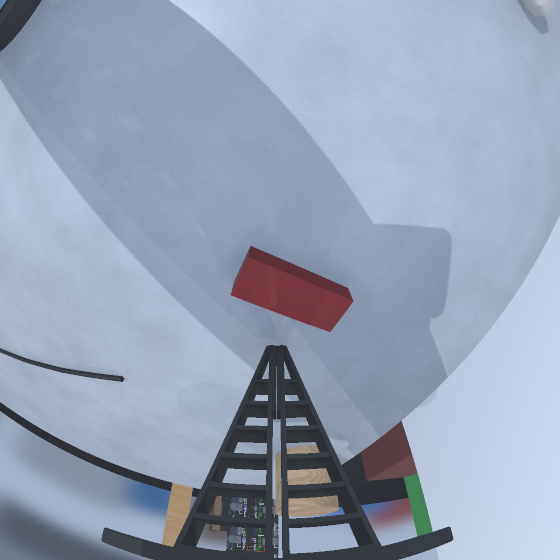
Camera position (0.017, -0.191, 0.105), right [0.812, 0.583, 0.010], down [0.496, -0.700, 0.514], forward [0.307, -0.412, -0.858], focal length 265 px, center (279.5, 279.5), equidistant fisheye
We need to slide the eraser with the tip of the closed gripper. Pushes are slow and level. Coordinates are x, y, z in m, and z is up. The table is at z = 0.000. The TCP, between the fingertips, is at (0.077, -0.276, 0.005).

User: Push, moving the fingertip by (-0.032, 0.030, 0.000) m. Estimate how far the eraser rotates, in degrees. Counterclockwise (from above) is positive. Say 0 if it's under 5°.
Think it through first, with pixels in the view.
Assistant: The push goes from (276, 350) to (255, 281).
In the view, it goes mostly up.
The center of mass is at (292, 291).
The push's line passes left of the center of mass.
Pushing up, left of the center of mass, turns it clockwise.
Answer: -27
